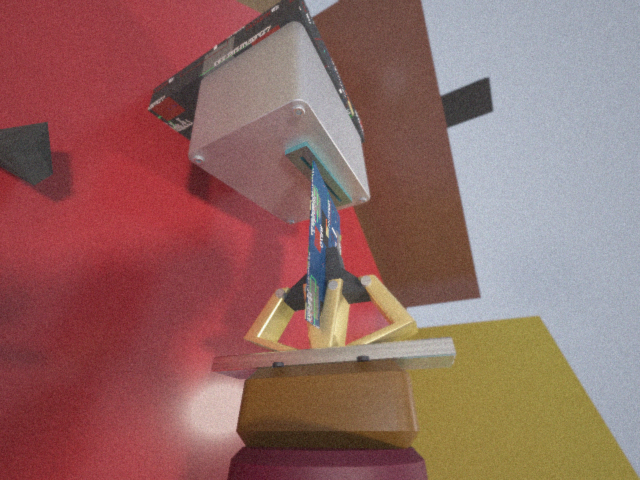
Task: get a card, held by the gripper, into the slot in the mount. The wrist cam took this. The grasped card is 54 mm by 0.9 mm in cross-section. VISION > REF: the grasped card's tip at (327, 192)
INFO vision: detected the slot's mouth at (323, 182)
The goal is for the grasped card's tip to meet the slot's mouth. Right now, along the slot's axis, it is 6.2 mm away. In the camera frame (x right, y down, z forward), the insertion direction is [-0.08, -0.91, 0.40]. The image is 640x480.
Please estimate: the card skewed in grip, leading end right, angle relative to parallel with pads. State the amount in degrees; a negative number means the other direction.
+2

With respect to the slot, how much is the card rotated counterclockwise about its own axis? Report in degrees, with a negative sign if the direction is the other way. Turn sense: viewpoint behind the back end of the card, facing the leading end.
-9

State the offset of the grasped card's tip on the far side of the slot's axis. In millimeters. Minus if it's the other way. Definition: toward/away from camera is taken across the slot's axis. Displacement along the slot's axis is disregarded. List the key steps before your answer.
Leading end at (327, 192), slot at (323, 182)
Gap along the axis ≈ 6.2 mm
Pushed straight in, it lands at (327, 183)
Its miss has a component of 1.9 px away from the camera
Scale that way ≈ 0.92 px/mm
Offset = 1.9 / 0.92 = 2.1 mm
Answer: +2.1

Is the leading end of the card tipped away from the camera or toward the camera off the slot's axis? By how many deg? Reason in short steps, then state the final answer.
Leading end at (327, 192)
30 mm back along its center line: (327, 231)
If it were straight, that would be at (331, 235)
The difference has a component of 3.3 px toward the camera
At about 0.7 px/mm, that's 3.3 / 0.7 = 4.7 mm
Its back end leans asin(4.7 / 30) = 9° that way, so its leading end points away from the camera
Answer: Away, 9 degrees

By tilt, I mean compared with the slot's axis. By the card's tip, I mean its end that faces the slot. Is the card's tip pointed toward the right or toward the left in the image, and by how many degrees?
Toward the right, 4°
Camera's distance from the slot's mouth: 16.8 cm
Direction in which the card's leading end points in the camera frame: [0.00, -0.84, 0.54]
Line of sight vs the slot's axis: 55 degrees
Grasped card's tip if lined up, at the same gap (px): (324, 190)
